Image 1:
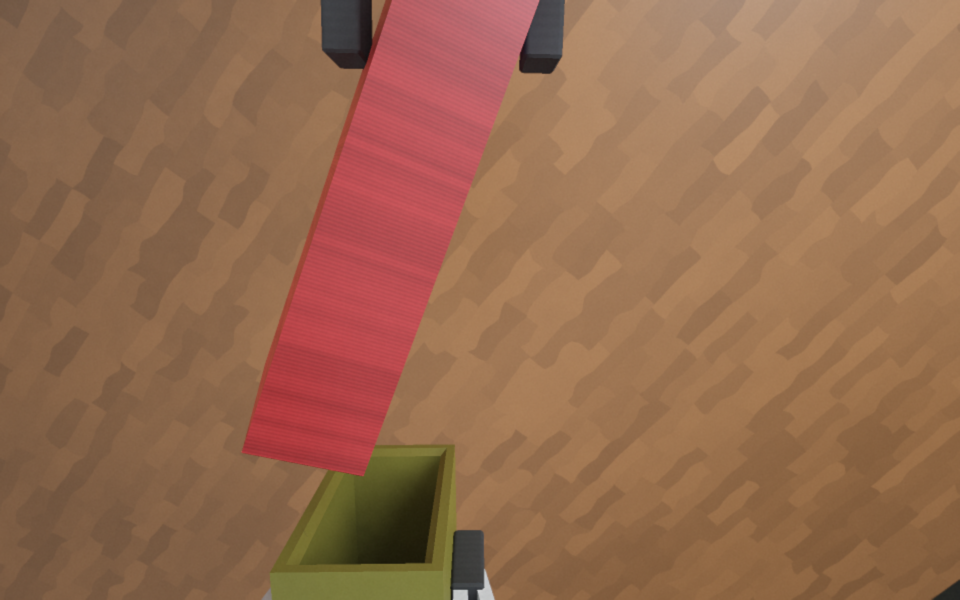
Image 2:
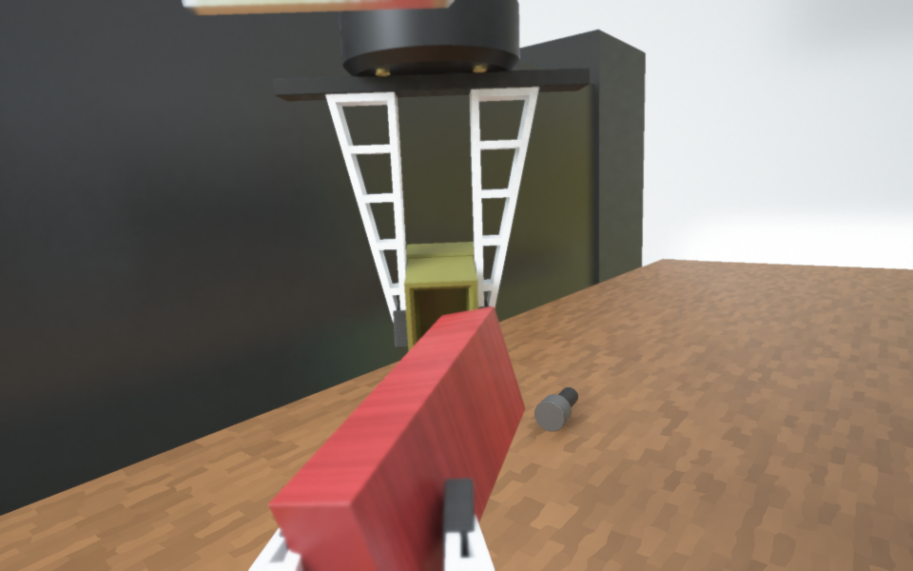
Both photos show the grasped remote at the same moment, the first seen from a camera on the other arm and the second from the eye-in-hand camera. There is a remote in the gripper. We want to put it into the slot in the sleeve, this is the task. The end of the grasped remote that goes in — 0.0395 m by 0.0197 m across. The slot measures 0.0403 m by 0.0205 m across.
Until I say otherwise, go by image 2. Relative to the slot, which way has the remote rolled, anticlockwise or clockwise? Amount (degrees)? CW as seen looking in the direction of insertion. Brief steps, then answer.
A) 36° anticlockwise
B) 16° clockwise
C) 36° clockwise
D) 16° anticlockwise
Across its tip, its midline runs from x=459, y=365 to x=510, y=358
Matched to the slot, that would run from x=457, y=358 to x=511, y=365
So it's rolled about 16° anticlockwise
=> D

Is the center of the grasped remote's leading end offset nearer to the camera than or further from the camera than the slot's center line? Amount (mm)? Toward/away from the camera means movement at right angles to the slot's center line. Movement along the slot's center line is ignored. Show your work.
Image 2: tip at x=484, y=361, slot at x=443, y=340
Image 1: tip at x=306, y=413, slot at x=381, y=495
Let g be the gap along the axis, d the offset away from image 2's camera, and s the offset to the right in image 2
s ≈ 14.1 mm
In image 2 it looks 7.9 mm out along the axis: 0.43 g + 0.9 d - 0.07 s = 7.9
In image 1 it looks 16.5 mm out along the axis: 0.88 g + 0.47 d + 0.06 s = 16.5
Solving: g = 16.8 mm, d = 1.8 mm
=> further, 1.8 mm

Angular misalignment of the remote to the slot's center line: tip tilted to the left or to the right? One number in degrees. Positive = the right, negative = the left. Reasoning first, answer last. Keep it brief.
Tip at x=484, y=361
50 mm back along its center line: x=430, y=448
If it were straight, that would be at x=499, y=450
The difference has a component of 68.5 px to the left
At about 3.76 px/mm, that's 68.5 / 3.76 = 18.2 mm
Its back end leans asin(18.2 / 50) = 21° that way, so its tip points to the right
=> +21

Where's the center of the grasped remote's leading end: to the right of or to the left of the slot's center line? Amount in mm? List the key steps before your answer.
Tip at x=484, y=361, slot at x=443, y=340
Gap along the axis ≈ 16.6 mm
Pushed straight in, it lands at x=480, y=341
Its miss has a component of 37.0 px to the right
Scale that way ≈ 2.62 px/mm
Offset = 37.0 / 2.62 = 14.1 mm
=> right, 14.1 mm

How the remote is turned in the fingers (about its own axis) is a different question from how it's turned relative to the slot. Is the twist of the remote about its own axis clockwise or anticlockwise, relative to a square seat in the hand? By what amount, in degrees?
anticlockwise, 16°
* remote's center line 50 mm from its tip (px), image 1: x=392, y=167
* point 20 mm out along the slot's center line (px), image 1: x=377, y=398
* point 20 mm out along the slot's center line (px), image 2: x=443, y=364
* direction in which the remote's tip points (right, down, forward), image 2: [0.33, -0.34, 0.88]
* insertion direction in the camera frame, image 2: [-0.03, -0.33, 0.94]
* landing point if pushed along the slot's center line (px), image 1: x=312, y=492

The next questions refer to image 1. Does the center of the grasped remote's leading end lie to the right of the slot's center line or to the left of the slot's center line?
left

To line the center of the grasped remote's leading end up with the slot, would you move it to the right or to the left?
right
